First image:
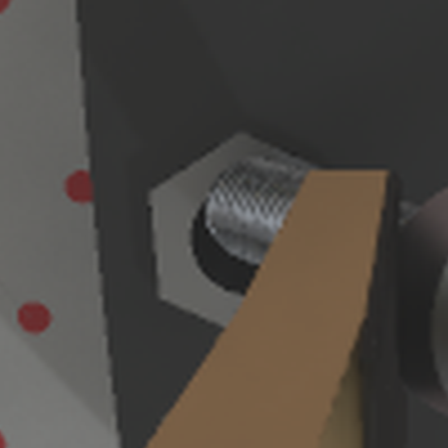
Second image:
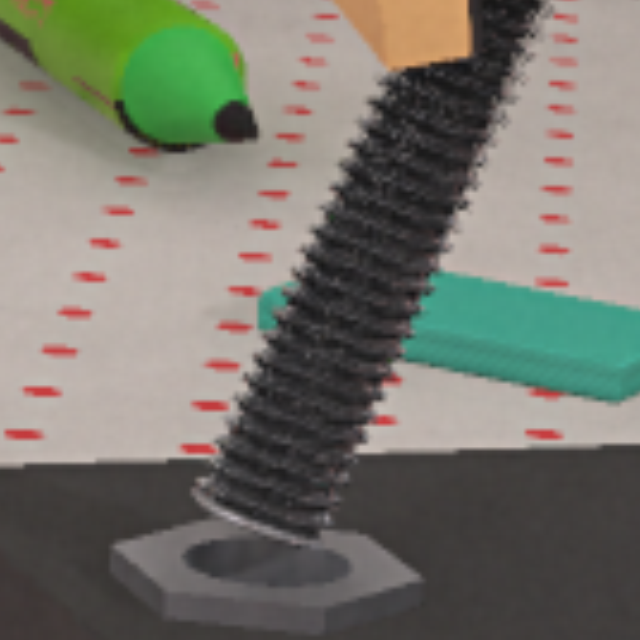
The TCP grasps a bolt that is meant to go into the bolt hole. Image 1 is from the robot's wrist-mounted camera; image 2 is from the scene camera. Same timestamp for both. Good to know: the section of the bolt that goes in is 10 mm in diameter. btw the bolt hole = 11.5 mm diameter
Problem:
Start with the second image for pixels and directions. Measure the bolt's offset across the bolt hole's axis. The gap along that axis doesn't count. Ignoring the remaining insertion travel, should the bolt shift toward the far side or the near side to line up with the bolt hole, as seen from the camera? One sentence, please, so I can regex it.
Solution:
It should shift toward the near side.
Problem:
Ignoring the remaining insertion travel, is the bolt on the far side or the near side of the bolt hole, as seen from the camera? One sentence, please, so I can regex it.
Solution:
It is on the far side.
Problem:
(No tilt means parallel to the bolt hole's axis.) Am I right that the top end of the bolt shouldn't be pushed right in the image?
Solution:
Yes
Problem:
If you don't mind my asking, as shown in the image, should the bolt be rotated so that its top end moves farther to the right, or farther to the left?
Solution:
Its top end should move 19° farther to the left.
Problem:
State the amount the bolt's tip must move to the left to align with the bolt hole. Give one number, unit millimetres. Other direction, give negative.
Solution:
-1
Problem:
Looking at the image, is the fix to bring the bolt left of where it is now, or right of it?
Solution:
The fix is to bring it right.
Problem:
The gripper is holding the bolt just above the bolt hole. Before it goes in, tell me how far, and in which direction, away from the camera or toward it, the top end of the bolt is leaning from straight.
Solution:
7 degrees, away from the camera
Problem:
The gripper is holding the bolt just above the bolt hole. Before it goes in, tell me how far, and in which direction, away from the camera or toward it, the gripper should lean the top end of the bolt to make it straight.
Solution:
7 degrees, toward the camera
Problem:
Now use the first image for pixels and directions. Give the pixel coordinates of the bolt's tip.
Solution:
(251, 207)
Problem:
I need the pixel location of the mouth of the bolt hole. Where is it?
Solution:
(250, 238)
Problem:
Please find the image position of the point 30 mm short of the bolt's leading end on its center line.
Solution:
(403, 264)
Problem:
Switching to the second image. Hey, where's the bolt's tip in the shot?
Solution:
(254, 523)
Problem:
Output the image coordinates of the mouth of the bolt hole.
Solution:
(267, 561)
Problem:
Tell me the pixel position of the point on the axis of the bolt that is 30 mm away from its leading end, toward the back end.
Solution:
(431, 124)
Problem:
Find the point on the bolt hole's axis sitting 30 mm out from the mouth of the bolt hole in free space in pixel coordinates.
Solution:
(302, 133)
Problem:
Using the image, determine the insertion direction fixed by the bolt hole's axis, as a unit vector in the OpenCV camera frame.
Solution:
[-0.12, 0.97, 0.21]
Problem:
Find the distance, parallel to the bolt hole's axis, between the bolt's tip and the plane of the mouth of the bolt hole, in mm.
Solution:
2 mm
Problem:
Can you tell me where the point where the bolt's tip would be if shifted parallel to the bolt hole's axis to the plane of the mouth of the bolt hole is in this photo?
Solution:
(252, 546)
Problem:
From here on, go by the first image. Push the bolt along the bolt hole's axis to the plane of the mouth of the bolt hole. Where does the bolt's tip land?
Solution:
(250, 203)
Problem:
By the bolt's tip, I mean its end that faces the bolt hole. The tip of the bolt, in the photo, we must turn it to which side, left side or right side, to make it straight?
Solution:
right
